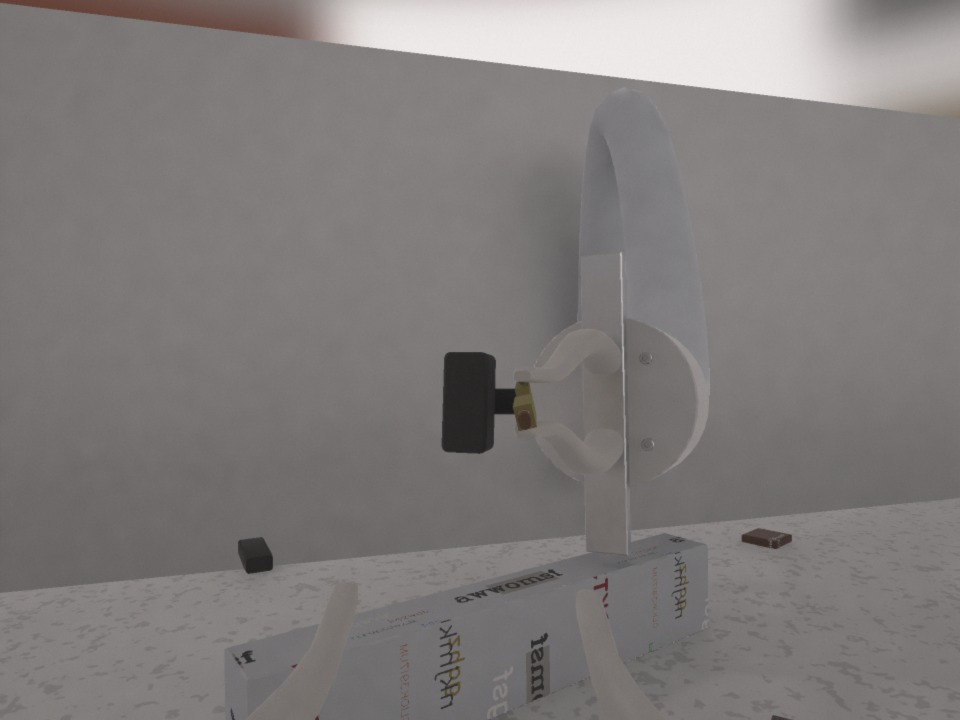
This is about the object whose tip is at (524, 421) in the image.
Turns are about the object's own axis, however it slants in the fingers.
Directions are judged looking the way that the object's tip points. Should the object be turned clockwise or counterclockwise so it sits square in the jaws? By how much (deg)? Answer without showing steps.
Counterclockwise, 12°
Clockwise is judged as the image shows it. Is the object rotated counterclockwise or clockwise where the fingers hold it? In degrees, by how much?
Counterclockwise, 12°
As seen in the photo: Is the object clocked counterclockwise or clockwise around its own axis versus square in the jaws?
Counterclockwise
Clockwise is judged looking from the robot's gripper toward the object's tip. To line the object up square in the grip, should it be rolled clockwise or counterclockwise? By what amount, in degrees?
Counterclockwise, 12°
